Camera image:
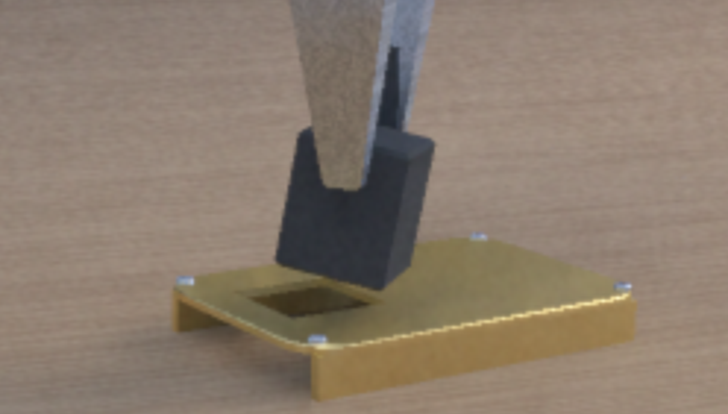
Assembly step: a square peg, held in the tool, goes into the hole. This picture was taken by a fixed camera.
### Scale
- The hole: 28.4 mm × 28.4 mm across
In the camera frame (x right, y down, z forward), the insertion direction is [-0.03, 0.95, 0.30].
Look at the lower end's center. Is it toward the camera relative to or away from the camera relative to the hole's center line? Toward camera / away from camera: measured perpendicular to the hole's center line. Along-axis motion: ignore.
Toward

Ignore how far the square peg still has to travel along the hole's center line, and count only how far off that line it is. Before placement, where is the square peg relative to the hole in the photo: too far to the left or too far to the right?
It's too far to the right.

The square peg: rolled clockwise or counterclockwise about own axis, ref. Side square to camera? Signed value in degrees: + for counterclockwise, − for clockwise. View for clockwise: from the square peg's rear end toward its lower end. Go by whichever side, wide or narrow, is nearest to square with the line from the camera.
-13

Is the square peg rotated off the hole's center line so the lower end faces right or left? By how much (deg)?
Left, 10°

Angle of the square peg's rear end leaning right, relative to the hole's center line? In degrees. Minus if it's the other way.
10

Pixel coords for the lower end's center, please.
(342, 268)

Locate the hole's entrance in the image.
(309, 297)

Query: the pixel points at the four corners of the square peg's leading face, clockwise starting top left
(279, 265), (308, 246), (403, 270), (378, 291)

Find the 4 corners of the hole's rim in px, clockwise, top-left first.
(231, 291), (325, 277), (387, 302), (292, 318)

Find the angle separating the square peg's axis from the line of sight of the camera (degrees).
75°

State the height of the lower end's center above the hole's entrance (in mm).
11.0 mm

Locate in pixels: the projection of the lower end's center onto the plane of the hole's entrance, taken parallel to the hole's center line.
(342, 311)
